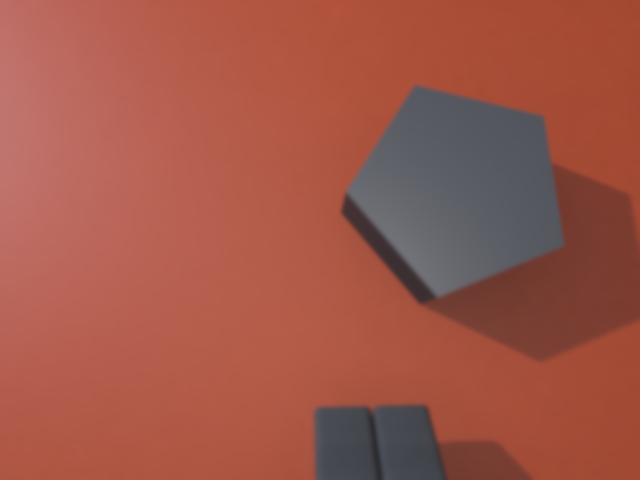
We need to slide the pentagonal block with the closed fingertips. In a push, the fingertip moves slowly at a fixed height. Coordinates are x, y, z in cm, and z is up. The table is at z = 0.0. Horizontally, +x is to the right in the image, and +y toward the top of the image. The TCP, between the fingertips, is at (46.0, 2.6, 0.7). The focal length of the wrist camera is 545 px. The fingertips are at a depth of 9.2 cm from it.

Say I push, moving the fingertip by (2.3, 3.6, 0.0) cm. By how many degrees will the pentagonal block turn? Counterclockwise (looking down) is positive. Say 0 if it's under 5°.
26
